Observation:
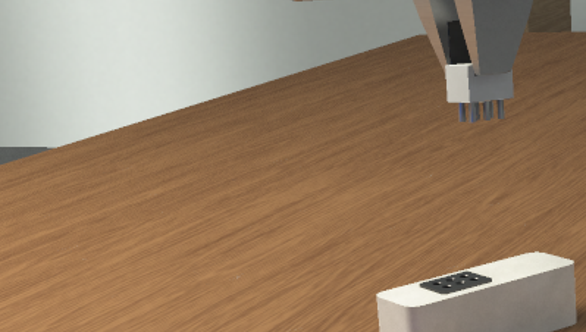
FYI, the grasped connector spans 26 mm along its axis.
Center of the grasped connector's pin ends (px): (481, 120)
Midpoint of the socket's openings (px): (455, 281)
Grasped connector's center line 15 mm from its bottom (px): (479, 86)
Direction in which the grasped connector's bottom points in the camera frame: [0.06, 0.97, 0.24]
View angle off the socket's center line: 74 deg
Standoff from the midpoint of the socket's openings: 76.3 mm
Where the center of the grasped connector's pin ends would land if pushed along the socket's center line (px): (492, 280)
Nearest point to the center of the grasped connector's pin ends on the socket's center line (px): (443, 121)
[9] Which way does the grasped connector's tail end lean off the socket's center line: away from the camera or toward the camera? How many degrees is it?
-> Away, 5 deg
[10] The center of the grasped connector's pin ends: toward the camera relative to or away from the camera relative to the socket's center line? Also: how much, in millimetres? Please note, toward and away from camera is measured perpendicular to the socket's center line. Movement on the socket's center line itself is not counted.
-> Unclear from this view: somewhere between 10.0 mm toward and 1.0 mm away. A closer look or another angle would help.
